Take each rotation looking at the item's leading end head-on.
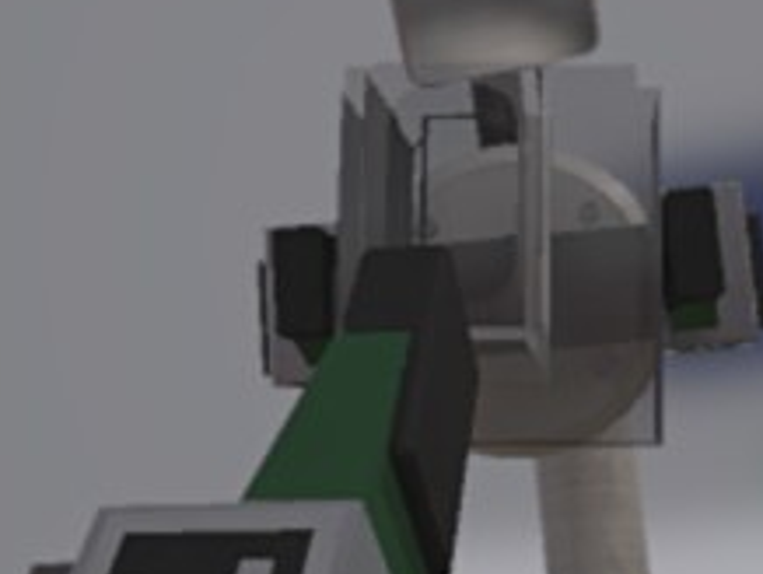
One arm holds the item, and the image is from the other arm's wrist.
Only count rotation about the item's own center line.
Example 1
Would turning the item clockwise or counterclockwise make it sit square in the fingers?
counterclockwise
